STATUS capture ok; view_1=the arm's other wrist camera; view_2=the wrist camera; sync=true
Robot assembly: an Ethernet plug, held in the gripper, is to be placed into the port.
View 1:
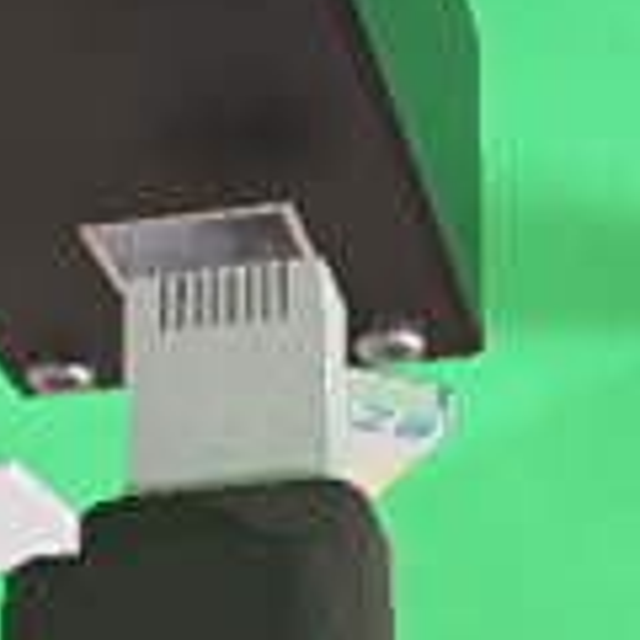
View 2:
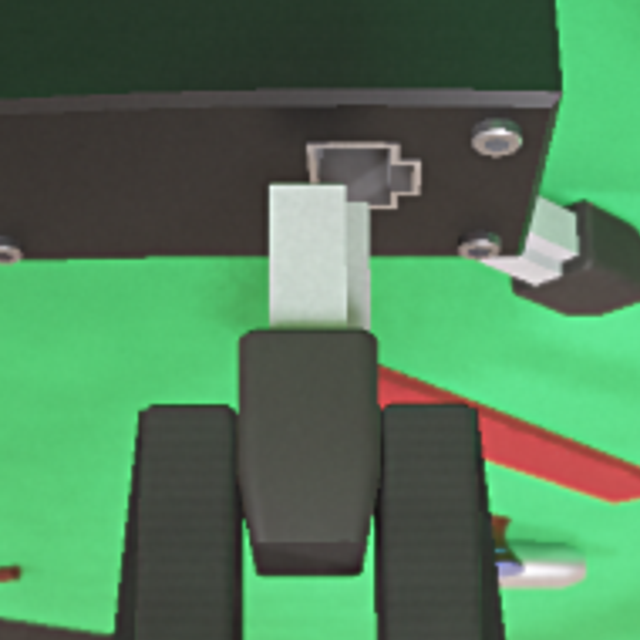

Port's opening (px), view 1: [202, 249]
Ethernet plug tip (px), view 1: [236, 290]
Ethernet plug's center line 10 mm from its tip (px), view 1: [237, 444]
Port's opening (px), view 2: [353, 177]
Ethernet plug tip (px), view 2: [307, 213]
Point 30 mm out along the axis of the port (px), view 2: [350, 476]
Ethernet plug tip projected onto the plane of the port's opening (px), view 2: [308, 159]
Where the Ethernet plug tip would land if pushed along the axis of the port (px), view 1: [240, 208]
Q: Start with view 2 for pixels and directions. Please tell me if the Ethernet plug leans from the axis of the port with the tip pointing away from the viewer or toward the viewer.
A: Away
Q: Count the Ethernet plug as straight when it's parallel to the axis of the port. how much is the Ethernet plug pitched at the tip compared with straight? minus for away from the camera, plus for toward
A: -2°
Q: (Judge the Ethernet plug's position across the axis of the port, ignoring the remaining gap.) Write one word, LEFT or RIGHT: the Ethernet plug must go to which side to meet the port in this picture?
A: RIGHT
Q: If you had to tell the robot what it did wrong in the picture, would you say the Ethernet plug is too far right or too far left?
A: I'd say it's too far left.
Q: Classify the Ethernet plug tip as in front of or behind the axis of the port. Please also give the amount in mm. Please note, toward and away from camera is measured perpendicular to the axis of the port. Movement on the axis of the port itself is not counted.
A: In front, 3.5 mm
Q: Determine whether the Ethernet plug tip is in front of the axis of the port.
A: Yes
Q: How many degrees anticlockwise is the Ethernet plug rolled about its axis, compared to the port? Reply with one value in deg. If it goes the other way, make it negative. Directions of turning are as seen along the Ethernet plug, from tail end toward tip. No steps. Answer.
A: -3
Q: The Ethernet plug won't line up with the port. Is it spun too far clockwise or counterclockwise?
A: It's spun 3° too far clockwise.
